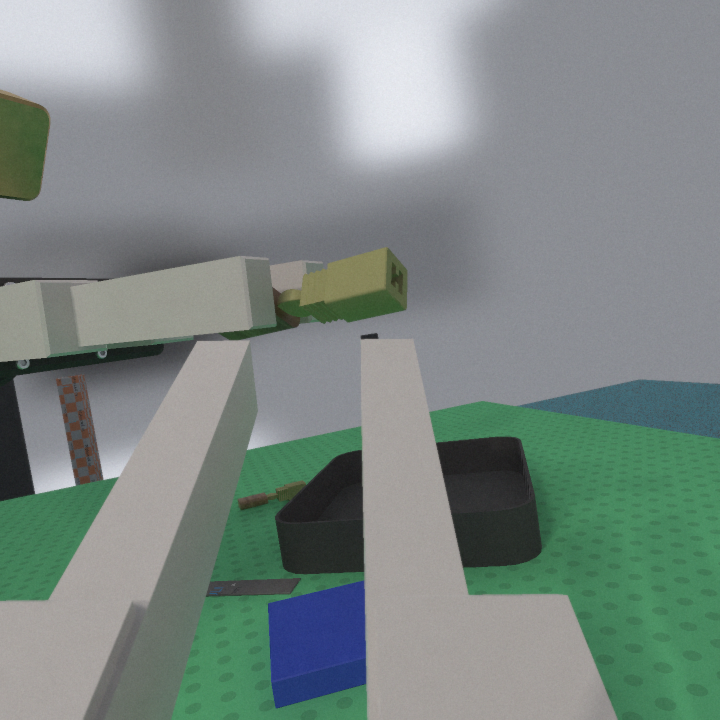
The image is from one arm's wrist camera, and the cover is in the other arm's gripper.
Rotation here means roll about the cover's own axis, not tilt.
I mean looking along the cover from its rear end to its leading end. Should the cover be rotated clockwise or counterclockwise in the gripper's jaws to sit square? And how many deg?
Clockwise, 29 deg
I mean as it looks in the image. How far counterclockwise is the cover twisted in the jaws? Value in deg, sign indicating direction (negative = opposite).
-29
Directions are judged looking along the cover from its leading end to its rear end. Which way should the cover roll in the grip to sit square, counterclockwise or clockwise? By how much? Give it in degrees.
Counterclockwise, 29 deg
